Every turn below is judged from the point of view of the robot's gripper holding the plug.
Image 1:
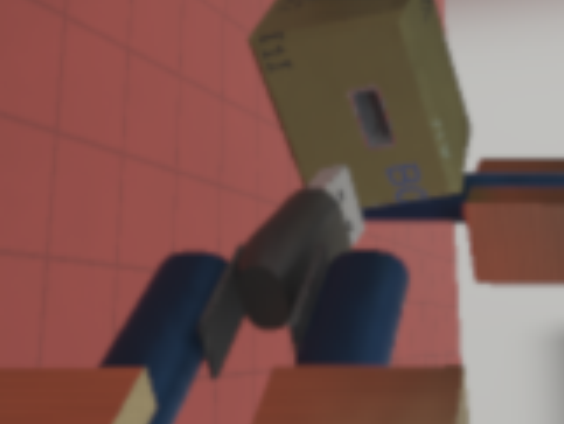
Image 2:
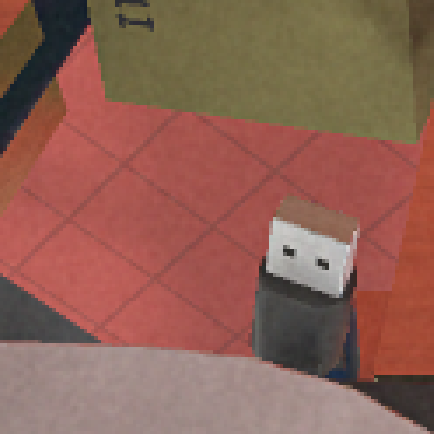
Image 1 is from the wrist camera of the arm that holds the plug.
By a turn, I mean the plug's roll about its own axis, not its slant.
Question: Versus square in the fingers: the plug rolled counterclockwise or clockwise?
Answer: Counterclockwise
